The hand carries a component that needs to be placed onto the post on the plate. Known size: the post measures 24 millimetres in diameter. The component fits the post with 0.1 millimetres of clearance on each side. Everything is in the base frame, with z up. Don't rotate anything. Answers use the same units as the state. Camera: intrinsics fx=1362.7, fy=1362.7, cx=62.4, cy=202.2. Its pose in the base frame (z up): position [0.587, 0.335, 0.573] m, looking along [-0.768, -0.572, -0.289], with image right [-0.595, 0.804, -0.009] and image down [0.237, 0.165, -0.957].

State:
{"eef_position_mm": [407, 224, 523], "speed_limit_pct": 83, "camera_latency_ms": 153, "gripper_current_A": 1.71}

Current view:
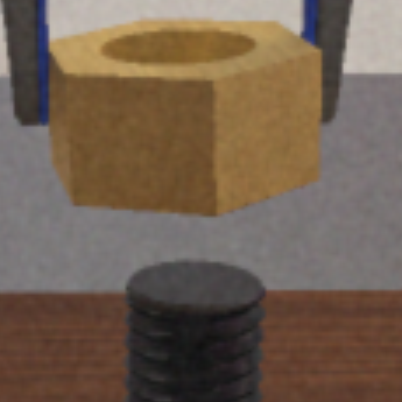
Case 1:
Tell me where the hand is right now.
[407, 224, 523]
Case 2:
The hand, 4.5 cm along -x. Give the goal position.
[362, 224, 523]
